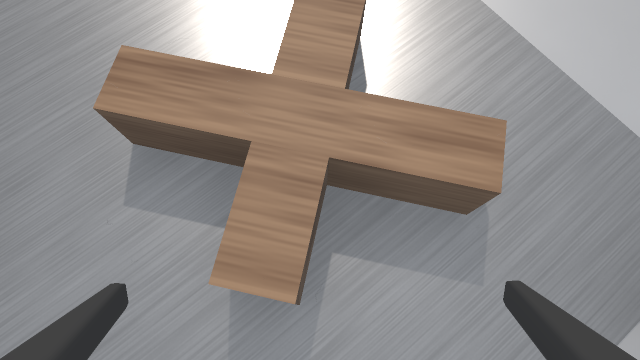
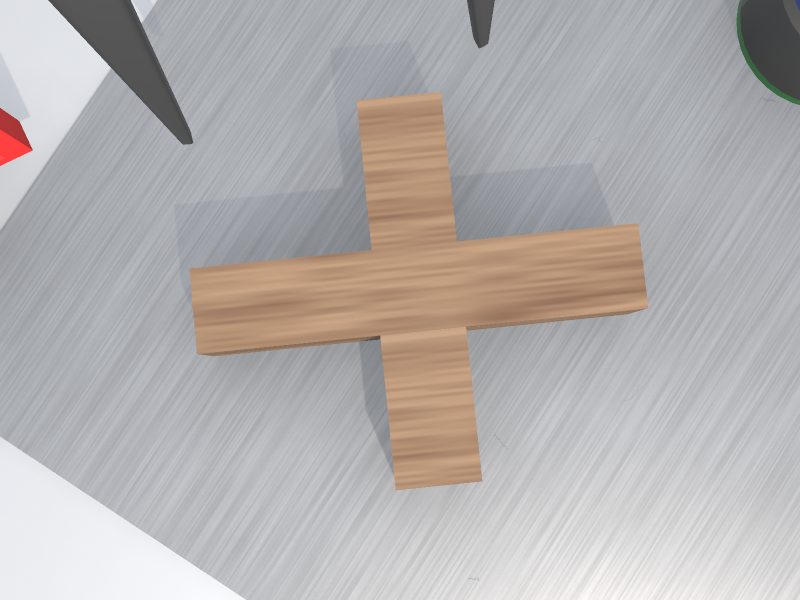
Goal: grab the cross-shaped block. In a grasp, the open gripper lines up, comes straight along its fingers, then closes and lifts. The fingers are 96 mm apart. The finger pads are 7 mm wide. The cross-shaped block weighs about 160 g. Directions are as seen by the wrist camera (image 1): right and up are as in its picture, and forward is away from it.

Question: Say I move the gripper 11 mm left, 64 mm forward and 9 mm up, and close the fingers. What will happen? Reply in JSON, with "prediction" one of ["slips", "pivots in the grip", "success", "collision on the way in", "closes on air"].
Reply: {"prediction": "success"}

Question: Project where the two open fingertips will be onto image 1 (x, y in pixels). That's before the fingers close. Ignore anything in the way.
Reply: (176, 227) and (404, 226)

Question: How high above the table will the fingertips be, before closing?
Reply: 6 mm
